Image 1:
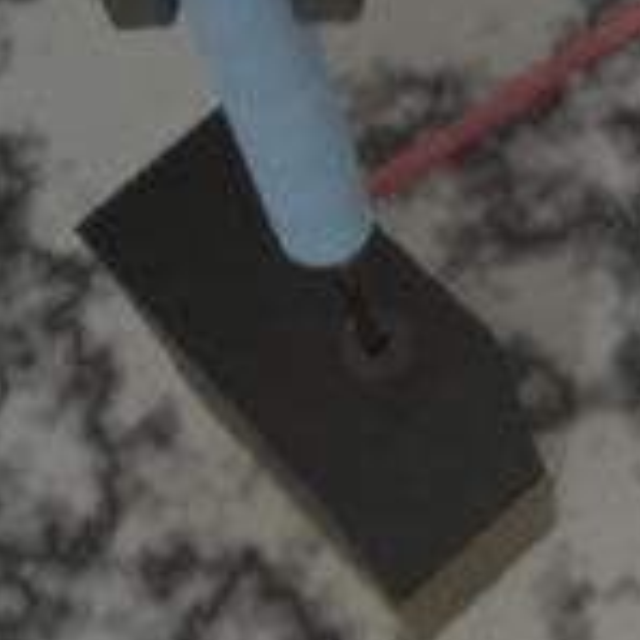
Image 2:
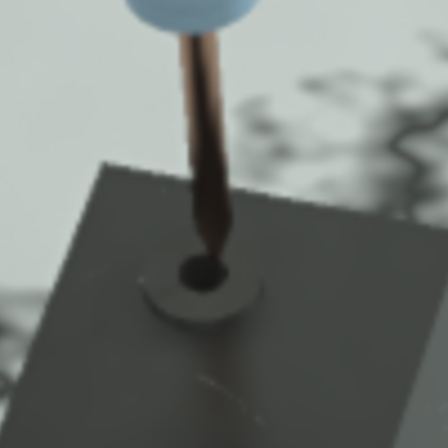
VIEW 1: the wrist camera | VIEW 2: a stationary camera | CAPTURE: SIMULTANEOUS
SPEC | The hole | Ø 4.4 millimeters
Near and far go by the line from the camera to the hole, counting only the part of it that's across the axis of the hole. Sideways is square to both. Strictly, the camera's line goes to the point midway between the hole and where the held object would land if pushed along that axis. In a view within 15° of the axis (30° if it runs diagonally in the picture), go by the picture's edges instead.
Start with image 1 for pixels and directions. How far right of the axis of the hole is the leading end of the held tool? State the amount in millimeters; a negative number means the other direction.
-0.9
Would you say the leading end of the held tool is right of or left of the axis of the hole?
Left
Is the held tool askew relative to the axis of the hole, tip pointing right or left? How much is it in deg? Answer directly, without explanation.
Left, 3.1°
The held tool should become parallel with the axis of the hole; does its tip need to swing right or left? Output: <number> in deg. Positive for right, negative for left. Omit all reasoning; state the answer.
3.1
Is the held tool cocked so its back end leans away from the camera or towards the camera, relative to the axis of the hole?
Towards
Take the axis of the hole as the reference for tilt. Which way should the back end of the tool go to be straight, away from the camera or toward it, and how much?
Away from the camera, 1.7 degrees.
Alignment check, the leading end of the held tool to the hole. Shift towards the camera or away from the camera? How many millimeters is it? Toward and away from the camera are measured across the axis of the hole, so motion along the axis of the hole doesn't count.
Away, 0.8 mm
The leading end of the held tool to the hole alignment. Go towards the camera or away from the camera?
Away
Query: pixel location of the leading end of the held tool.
[370, 346]
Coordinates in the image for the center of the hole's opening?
[376, 341]
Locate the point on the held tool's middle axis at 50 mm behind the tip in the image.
[296, 144]
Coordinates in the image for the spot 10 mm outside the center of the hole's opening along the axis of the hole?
[359, 308]
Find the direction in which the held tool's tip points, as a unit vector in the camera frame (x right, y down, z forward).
[-0.01, 0.33, 0.94]
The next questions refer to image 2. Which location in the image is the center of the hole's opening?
[202, 273]
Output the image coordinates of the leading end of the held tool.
[216, 262]
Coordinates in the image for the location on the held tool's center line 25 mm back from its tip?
[199, 54]
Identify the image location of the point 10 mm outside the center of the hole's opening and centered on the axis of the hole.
[199, 197]
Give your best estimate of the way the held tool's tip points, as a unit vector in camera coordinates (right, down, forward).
[0.10, 0.60, 0.79]
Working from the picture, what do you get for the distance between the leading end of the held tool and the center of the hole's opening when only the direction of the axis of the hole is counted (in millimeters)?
1.1 mm
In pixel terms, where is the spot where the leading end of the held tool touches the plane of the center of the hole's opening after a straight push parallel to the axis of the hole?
[217, 270]
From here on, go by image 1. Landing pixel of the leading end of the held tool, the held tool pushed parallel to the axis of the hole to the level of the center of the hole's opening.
[372, 349]
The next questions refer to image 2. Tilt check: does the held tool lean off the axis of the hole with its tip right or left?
Right
